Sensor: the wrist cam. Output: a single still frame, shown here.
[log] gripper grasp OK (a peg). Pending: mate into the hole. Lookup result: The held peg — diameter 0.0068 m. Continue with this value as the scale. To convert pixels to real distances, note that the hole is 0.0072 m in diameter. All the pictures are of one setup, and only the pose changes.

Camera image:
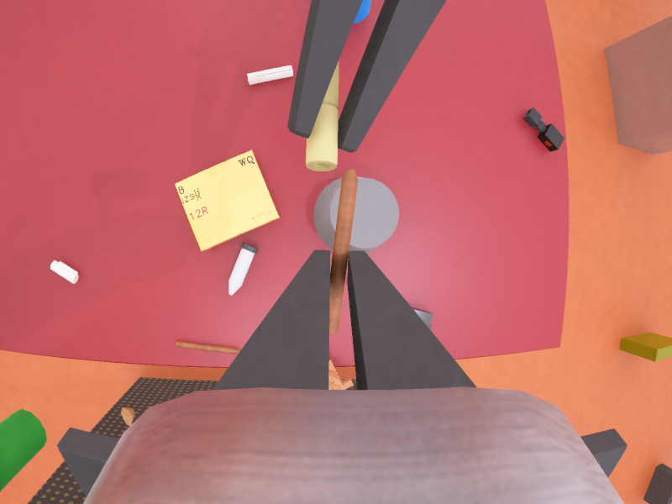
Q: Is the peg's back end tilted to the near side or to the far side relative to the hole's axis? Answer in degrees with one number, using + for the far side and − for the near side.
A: +19.6
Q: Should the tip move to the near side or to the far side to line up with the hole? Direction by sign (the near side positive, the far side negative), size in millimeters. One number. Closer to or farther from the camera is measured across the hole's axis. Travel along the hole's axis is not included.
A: +0.7
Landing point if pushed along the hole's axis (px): (351, 167)

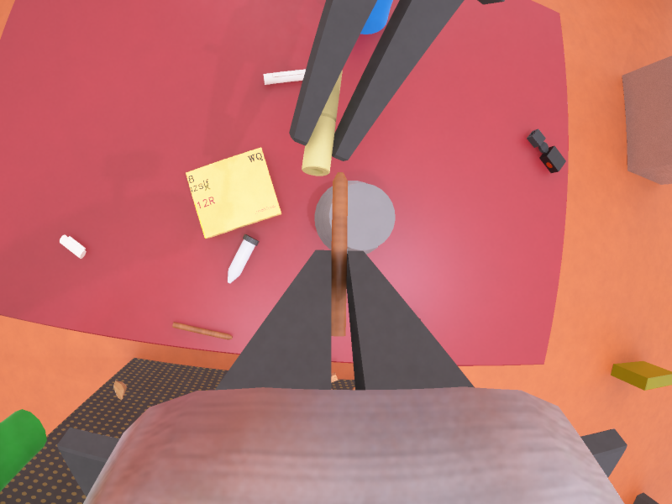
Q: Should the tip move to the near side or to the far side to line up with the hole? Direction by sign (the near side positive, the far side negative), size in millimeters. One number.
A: -4.7
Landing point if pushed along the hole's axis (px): (340, 171)

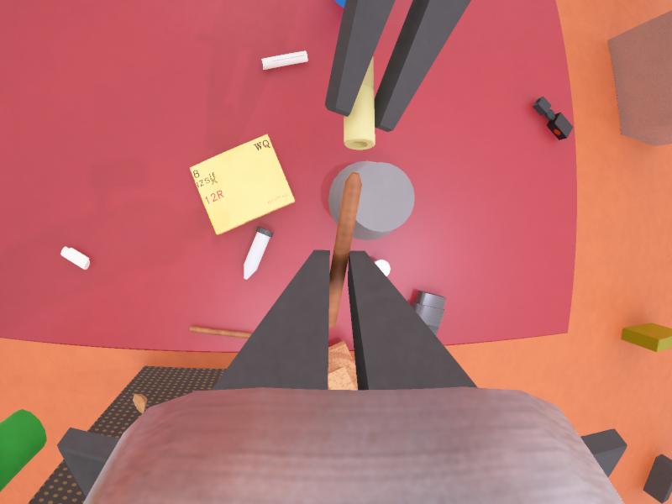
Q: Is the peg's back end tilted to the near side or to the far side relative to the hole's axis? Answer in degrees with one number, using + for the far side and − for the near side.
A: +31.4
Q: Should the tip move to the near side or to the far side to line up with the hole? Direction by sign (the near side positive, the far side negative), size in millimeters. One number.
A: -8.5
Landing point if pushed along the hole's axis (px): (355, 136)

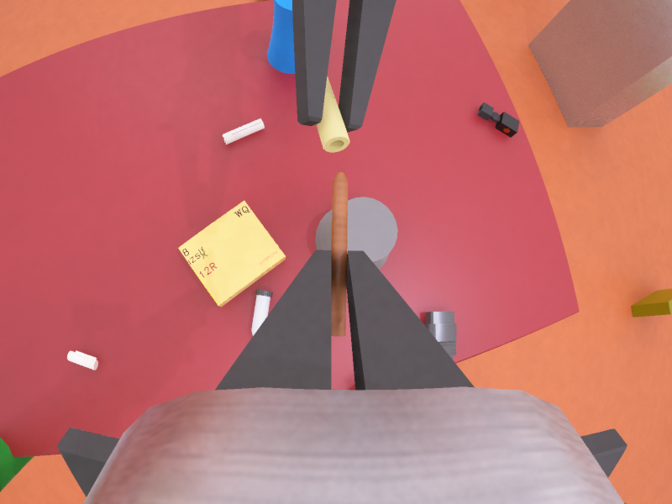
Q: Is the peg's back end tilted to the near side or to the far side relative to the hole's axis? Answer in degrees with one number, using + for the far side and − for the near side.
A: +8.6
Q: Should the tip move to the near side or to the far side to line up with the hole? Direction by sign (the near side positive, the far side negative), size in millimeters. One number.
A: -0.9
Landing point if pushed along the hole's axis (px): (332, 145)

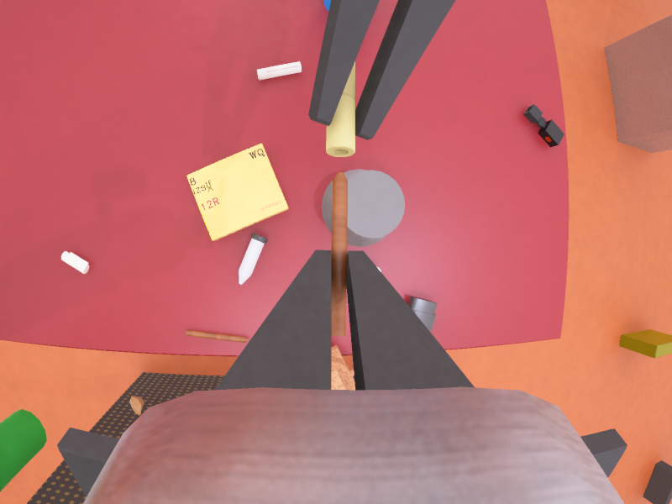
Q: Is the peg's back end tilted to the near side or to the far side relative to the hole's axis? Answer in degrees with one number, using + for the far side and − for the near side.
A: -0.3
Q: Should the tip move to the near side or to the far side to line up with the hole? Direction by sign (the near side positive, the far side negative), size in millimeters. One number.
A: +4.5
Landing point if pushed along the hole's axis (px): (340, 155)

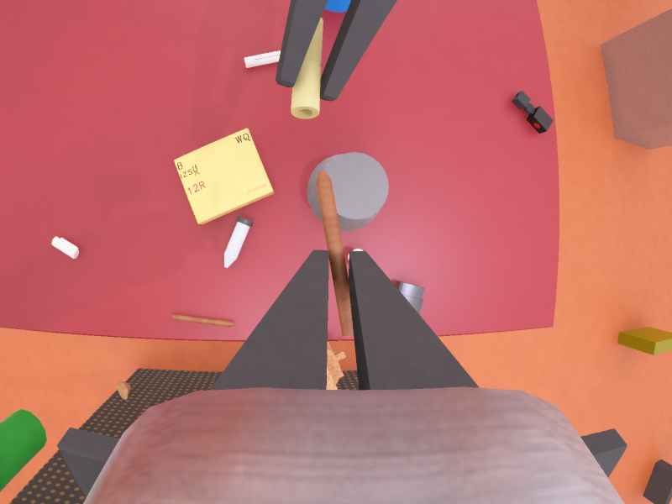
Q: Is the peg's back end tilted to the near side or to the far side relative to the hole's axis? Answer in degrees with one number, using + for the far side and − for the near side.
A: +4.5
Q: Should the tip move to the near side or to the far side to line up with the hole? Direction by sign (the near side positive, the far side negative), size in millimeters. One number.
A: +2.4
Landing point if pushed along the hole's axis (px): (323, 115)

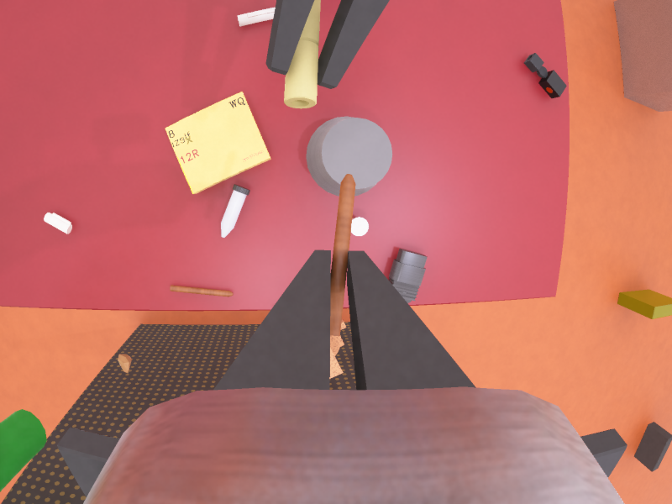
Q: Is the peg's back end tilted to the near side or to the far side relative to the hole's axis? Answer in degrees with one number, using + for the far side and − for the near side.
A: -11.6
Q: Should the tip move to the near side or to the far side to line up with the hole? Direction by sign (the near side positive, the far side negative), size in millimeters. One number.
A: +26.4
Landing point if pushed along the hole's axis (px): (349, 124)

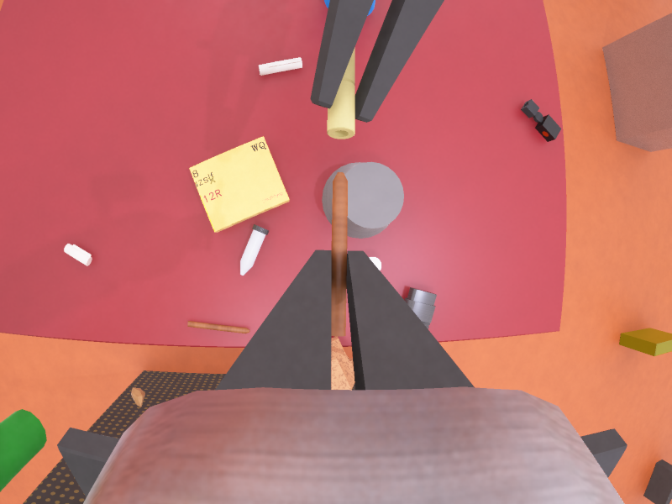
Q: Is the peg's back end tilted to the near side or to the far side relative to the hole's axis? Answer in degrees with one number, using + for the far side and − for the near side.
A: 0.0
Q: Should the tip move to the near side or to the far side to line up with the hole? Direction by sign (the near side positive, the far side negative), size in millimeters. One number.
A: 0.0
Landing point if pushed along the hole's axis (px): (341, 133)
